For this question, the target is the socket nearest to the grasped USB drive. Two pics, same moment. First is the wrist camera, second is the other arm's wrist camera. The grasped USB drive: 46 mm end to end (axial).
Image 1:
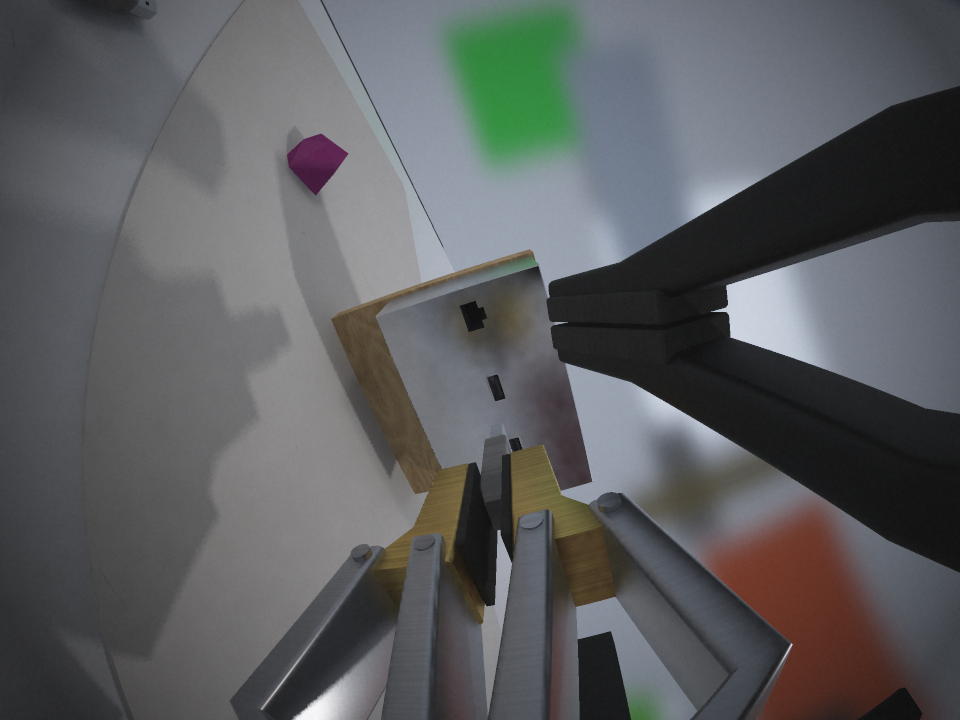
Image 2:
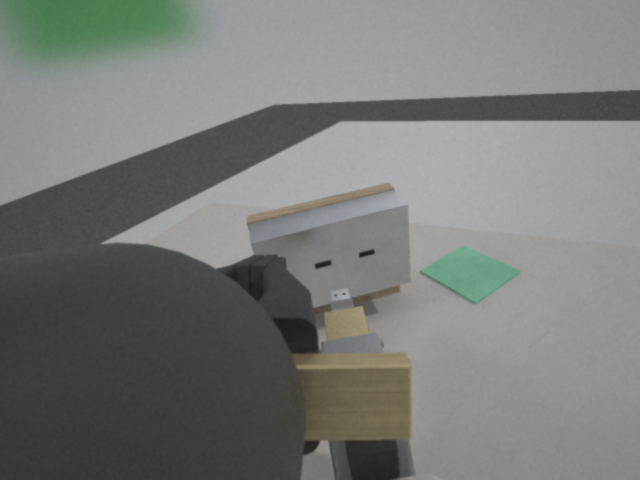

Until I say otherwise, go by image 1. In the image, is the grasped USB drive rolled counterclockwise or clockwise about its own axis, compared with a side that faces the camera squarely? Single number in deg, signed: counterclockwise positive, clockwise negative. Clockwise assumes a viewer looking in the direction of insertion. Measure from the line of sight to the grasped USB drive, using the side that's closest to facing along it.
18
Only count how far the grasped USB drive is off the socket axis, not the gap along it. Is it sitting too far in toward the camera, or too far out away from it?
Too far out away from it
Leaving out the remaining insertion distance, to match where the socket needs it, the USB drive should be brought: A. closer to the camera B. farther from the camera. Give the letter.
A
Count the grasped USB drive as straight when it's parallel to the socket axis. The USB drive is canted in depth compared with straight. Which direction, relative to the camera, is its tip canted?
Away from the camera
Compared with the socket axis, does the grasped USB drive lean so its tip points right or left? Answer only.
Right
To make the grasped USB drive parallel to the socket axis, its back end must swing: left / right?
Right
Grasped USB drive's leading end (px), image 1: [501, 438]
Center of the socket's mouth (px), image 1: [496, 388]
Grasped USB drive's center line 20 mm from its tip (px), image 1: [500, 465]
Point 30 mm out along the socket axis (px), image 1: [498, 423]
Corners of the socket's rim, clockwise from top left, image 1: [486, 377], [497, 374], [505, 398], [495, 401]
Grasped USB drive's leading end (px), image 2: [339, 291]
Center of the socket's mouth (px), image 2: [323, 264]
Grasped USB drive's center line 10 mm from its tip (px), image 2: [341, 301]
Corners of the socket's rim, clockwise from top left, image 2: [314, 263], [330, 259], [331, 264], [315, 269]
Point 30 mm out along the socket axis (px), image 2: [332, 288]
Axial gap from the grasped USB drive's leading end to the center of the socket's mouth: 35 mm
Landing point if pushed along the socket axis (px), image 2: [327, 263]
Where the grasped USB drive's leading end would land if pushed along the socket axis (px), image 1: [498, 395]
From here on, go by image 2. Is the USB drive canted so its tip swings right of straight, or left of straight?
Right
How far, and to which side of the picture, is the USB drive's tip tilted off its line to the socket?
8° to the right
